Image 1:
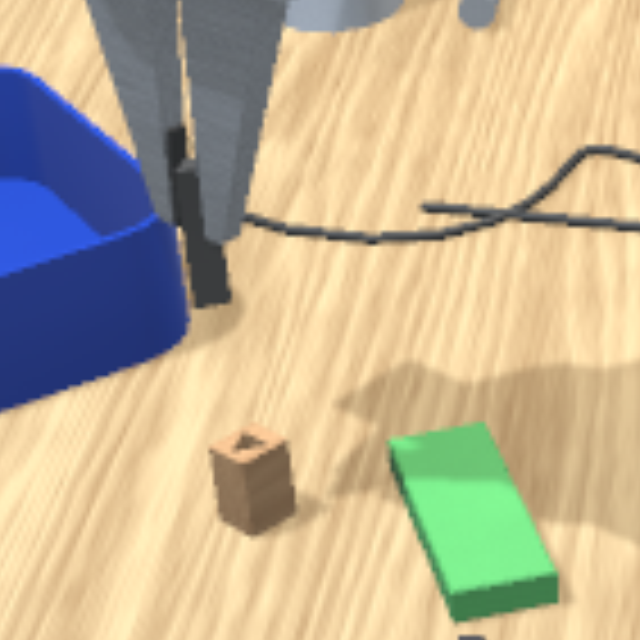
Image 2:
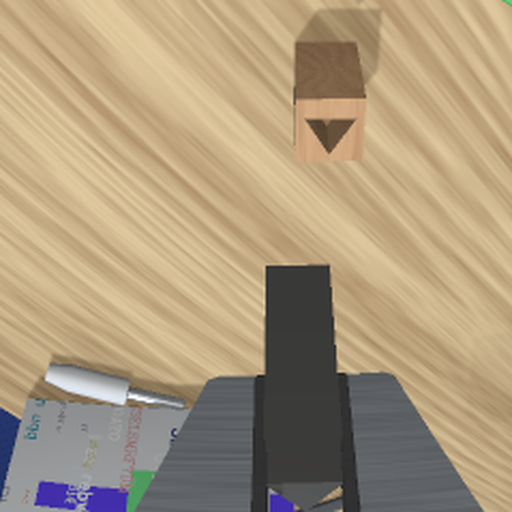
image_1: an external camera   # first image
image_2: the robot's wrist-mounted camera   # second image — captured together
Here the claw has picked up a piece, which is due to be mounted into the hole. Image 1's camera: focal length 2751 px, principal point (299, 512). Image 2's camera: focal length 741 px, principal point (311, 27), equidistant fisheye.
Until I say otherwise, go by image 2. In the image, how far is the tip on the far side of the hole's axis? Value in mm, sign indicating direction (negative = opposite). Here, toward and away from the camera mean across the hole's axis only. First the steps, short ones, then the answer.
Image 2: tip at (298, 275), hole at (330, 131)
Image 1: tip at (211, 302), hole at (248, 442)
Let g be the gap along the axis, d the offset away from image 2's camera, and s the offset to the right in image 2
s ≈ -6.6 mm
In image 2 it looks 20.6 mm out along the axis: 0.59 g + 0.81 d + 0.03 s = 20.6
In image 1 it looks 33.6 mm out along the axis: 0.86 g - 0.33 d - 0.4 s = 33.6
Solving: g = 35.8 mm, d = -0.4 mm
Final answer: -0.4
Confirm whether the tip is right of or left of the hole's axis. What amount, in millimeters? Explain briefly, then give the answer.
Tip at (298, 275), hole at (330, 131)
Gap along the axis ≈ 36.0 mm
Pushed straight in, it lands at (294, 131)
Its miss has a component of 35.9 px left
Scale that way ≈ 5.45 px/mm
Offset = 35.9 / 5.45 = 6.6 mm
Final answer: 6.6 mm left
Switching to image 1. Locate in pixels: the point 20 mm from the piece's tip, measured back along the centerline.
(200, 225)
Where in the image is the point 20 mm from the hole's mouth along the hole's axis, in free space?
(237, 370)
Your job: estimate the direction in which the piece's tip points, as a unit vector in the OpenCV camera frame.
[0.11, 0.83, 0.54]
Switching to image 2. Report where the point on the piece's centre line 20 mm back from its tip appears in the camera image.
(301, 387)
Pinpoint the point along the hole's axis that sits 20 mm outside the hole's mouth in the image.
(336, 202)
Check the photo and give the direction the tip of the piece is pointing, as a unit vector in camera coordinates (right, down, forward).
[-0.03, -0.47, 0.88]
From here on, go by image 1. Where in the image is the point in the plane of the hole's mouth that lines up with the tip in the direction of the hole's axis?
(230, 433)
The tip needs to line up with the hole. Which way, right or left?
Right
